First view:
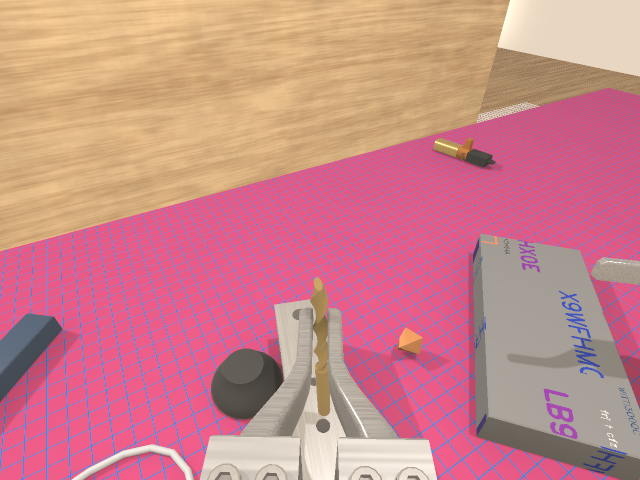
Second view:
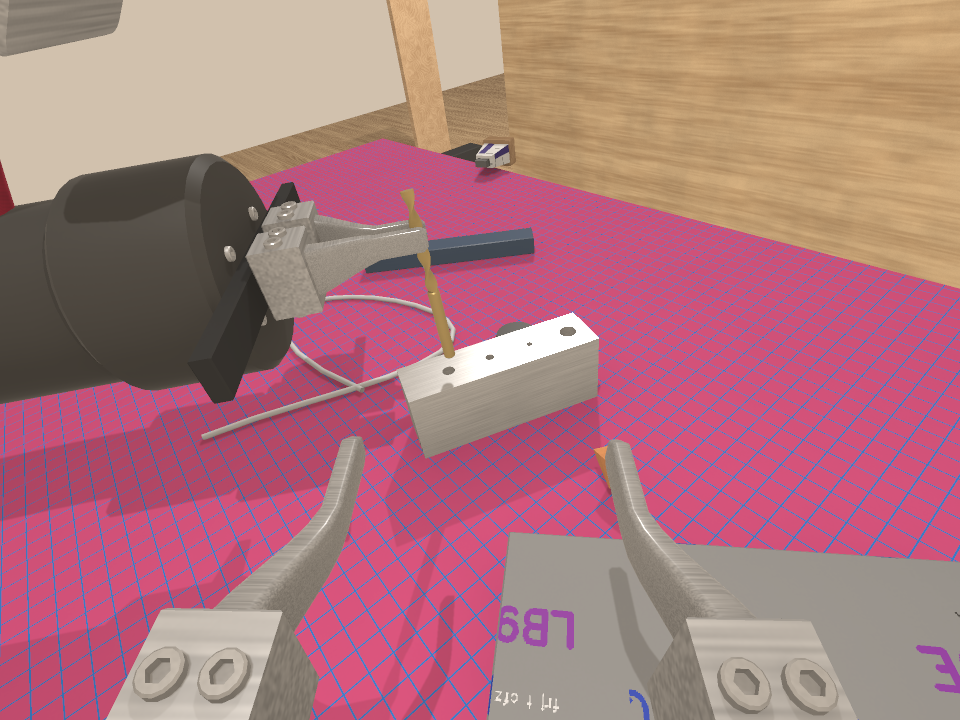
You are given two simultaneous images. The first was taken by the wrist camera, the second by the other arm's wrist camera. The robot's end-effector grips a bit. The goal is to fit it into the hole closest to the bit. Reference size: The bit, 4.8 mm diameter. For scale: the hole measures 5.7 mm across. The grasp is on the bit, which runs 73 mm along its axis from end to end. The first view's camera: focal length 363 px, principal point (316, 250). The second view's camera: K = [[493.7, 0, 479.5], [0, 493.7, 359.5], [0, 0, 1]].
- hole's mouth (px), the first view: (323, 425)
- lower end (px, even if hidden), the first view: (324, 410)
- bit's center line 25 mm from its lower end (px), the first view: (322, 377)
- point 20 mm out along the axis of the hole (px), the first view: (323, 400)
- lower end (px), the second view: (450, 355)
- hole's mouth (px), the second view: (448, 370)
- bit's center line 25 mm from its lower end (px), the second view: (437, 307)
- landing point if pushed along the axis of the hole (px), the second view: (453, 370)
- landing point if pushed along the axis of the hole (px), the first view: (323, 420)

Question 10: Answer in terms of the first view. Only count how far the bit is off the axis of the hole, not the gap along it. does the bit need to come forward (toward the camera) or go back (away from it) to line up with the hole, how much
forward, 2 mm

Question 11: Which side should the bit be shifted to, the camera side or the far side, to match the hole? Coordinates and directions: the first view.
The camera side, 2 mm.

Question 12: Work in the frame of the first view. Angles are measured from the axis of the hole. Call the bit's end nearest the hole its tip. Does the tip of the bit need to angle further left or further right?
Further left

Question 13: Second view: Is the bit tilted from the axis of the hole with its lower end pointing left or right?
right
